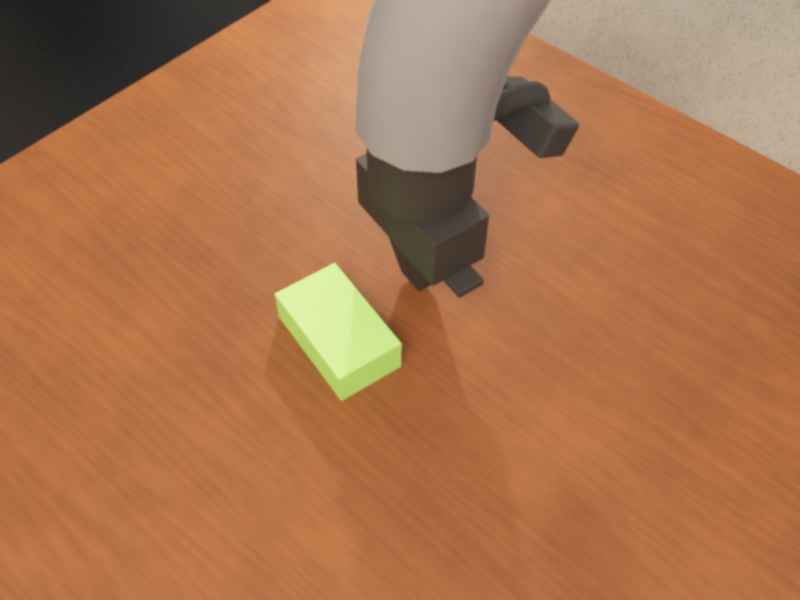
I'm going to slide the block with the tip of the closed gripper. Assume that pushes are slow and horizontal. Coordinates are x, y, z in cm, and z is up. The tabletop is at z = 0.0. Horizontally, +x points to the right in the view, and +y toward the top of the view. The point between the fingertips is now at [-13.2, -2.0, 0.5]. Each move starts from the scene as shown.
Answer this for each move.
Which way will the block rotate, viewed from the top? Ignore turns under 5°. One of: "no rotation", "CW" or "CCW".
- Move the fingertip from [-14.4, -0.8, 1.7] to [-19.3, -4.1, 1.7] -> CCW
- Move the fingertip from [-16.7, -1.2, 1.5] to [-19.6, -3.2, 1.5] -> CCW
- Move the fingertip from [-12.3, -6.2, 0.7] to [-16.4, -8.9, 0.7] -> CW
